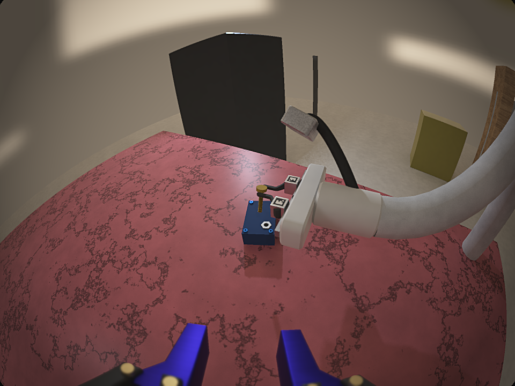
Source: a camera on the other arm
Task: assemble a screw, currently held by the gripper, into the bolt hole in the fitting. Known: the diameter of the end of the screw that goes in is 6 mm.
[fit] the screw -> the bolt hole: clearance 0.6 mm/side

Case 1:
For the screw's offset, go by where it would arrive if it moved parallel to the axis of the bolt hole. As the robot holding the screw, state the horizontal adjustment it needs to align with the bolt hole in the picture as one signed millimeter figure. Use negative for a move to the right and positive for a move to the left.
-7.4 mm
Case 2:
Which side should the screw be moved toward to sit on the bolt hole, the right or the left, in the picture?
right
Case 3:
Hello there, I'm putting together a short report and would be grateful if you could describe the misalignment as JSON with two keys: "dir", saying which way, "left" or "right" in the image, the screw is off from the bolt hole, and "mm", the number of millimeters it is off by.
{"dir": "left", "mm": 7.4}
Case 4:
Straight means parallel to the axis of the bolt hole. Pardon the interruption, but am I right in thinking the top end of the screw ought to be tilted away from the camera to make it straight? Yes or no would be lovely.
No
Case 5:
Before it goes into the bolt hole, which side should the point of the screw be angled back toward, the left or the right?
It should be angled back toward the right.
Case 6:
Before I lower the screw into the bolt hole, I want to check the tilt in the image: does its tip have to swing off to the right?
Yes
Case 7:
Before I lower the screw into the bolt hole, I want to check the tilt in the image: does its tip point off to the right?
No
